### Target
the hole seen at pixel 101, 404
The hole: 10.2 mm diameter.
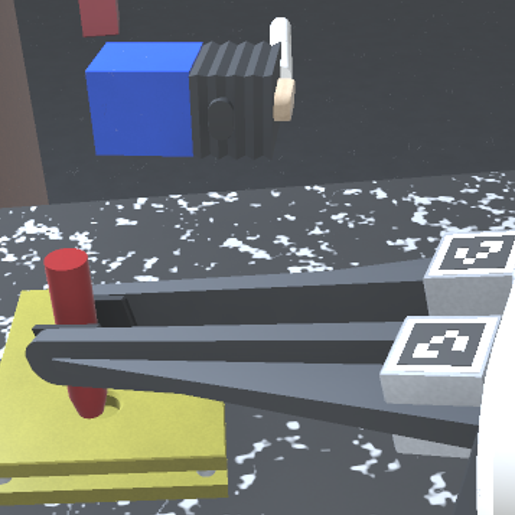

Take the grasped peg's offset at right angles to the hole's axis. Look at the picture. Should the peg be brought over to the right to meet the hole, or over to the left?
right
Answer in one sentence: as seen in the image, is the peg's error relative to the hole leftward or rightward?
Its error is leftward.
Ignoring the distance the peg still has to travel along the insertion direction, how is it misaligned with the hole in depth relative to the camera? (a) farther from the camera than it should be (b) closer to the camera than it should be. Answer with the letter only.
b
